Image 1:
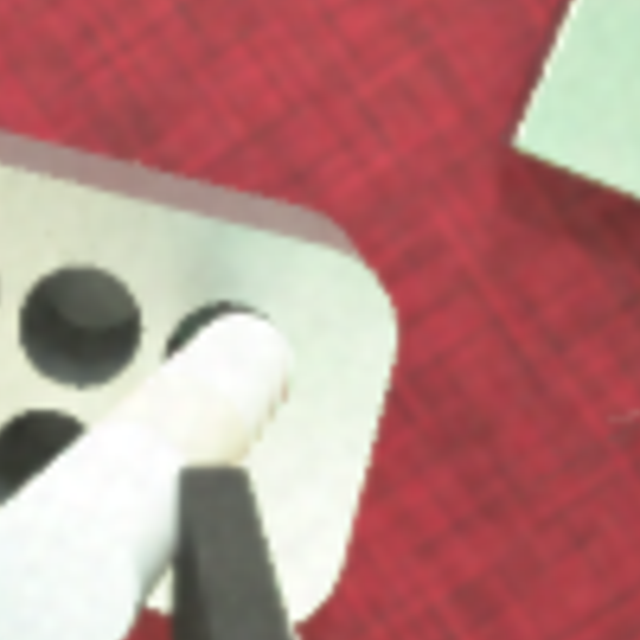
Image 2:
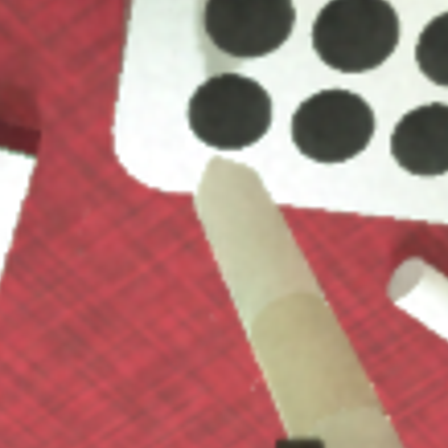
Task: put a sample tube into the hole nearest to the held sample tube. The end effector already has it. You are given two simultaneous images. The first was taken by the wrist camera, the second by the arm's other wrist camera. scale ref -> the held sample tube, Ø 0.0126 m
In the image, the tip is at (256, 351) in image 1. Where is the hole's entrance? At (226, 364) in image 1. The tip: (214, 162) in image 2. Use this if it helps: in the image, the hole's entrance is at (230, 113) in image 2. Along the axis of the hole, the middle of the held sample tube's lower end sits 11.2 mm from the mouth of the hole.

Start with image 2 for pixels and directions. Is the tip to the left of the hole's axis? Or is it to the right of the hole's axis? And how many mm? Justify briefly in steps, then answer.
Tip at (214, 162), hole at (230, 113)
Gap along the axis ≈ 11.2 mm
Pushed straight in, it lands at (212, 132)
Its miss has a component of 19.6 px left
Scale that way ≈ 5.35 px/mm
Offset = 19.6 / 5.35 = 3.7 mm
=> left, 3.7 mm

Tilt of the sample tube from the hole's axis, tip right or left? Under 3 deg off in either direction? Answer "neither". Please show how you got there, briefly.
Tip at (214, 162)
50 mm back along its center line: (292, 329)
If it were straight, that would be at (229, 335)
The difference has a component of 64.1 px right
At about 7.0 px/mm, that's 64.1 / 7.0 = 9.2 mm
Its rear end leans asin(9.2 / 50) = 11° that way, so its tip points left
=> left

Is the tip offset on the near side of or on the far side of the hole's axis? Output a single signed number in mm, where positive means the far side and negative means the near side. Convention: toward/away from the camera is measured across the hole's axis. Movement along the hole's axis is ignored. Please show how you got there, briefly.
Tip at (214, 162), hole at (230, 113)
Gap along the axis ≈ 11.2 mm
Pushed straight in, it lands at (212, 132)
Its miss has a component of 18.0 px to the far side
Scale that way ≈ 4.67 px/mm
Offset = 18.0 / 4.67 = 3.9 mm
=> 3.9

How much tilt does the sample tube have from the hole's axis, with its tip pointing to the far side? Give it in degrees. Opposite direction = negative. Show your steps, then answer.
If it were straight, the sample tube would be seen about 30° from end-on
It's seen about 32° from end-on
Its rear end leans 32 - 30 = 2° to the far side, so its tip points to the near side
=> -2
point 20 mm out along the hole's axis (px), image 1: (229, 397)
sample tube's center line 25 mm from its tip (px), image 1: (223, 389)
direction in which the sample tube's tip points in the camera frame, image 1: [0.27, -0.02, 0.96]
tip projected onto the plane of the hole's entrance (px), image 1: (253, 335)

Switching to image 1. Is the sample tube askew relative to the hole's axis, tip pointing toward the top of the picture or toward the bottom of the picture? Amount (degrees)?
down, 1 deg
